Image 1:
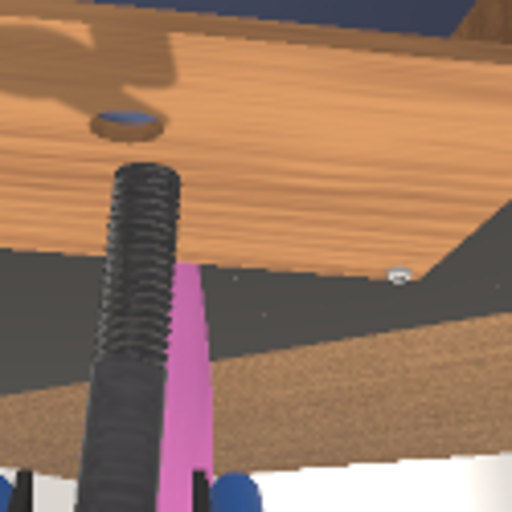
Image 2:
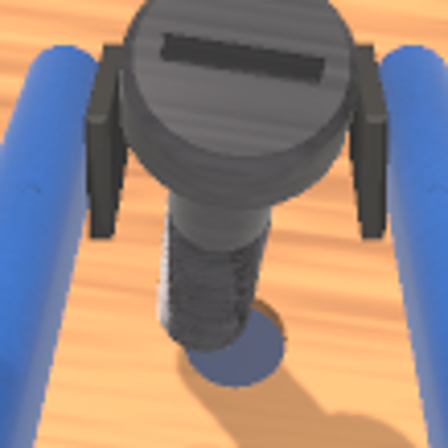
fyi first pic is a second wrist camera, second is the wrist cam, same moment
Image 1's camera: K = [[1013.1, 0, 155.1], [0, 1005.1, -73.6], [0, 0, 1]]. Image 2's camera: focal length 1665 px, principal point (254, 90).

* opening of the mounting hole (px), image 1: (126, 127)
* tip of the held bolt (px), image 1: (147, 176)
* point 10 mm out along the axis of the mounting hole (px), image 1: (122, 192)
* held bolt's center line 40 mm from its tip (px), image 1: (118, 486)
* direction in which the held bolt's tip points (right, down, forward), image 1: [0.08, -0.76, 0.64]
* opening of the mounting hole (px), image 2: (235, 339)
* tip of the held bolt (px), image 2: (203, 310)
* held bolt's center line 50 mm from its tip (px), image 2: (239, 77)
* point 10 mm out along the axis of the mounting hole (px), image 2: (237, 298)
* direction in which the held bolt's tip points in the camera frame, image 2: [-0.08, 0.48, 0.87]
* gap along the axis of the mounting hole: 8 mm
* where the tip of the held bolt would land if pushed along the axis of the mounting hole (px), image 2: (202, 340)
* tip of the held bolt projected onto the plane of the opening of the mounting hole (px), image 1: (150, 127)
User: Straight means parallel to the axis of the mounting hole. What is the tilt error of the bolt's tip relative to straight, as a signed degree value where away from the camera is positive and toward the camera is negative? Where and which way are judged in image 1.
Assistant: +4.2°
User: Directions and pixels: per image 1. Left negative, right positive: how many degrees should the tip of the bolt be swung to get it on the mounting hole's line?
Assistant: -2.7°
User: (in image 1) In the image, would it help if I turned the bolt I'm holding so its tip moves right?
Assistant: No
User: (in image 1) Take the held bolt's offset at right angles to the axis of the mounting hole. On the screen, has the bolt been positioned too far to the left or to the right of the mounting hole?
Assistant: It has been positioned too far to the right.
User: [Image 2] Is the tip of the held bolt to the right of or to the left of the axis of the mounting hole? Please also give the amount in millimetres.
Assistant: left, 4 mm
